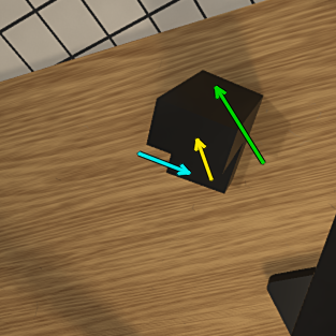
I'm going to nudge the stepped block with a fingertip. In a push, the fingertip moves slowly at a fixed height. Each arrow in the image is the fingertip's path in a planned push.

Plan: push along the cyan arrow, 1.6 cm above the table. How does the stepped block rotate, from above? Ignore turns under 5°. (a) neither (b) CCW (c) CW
b
